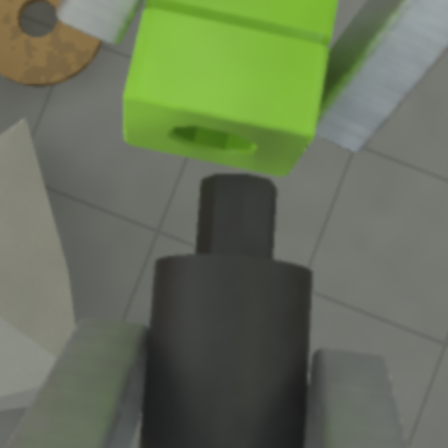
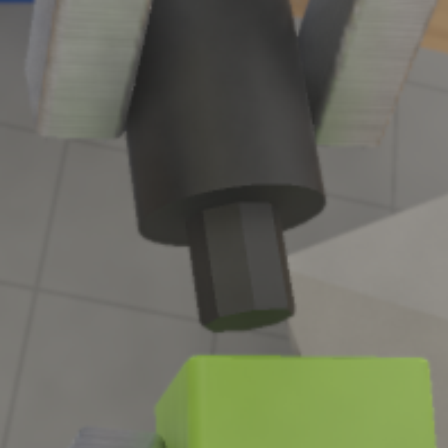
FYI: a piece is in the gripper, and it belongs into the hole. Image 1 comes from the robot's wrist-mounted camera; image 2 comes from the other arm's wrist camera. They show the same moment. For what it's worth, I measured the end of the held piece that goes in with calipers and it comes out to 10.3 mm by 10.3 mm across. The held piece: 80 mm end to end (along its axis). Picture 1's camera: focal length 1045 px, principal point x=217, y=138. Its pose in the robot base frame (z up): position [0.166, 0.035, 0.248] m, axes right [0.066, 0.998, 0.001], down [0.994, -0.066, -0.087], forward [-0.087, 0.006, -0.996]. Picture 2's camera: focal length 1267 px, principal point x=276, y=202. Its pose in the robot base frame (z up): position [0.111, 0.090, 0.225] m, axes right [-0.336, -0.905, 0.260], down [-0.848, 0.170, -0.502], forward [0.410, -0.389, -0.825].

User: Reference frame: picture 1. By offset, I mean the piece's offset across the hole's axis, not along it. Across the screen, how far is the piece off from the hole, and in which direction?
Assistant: 5 mm to the right
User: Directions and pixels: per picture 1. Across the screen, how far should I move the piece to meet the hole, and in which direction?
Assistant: 5 mm to the left
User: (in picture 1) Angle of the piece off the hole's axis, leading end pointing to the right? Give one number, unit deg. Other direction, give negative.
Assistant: -7
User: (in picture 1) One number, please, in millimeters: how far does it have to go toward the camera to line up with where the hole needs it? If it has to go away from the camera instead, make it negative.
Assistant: -4 mm
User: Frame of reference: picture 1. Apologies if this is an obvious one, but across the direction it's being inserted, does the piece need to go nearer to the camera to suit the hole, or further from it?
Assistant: further
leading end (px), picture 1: x=239, y=181
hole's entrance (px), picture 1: x=211, y=141
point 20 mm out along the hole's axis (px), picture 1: x=184, y=273
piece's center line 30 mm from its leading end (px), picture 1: x=225, y=397
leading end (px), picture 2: x=248, y=320
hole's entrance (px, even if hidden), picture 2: x=284, y=382
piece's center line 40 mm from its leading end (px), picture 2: x=199, y=5
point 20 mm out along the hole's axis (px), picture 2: x=277, y=219
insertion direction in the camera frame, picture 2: [0.04, 0.94, -0.35]
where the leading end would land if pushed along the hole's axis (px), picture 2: x=250, y=374
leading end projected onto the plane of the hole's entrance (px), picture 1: x=247, y=141
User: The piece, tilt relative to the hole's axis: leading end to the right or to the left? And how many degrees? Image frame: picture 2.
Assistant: right, 7°
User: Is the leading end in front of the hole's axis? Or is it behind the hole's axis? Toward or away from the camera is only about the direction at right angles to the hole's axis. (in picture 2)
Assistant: in front
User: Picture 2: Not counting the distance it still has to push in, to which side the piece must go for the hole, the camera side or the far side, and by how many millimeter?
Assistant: To the far side, 5 mm.
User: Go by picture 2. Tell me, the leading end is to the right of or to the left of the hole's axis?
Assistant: left
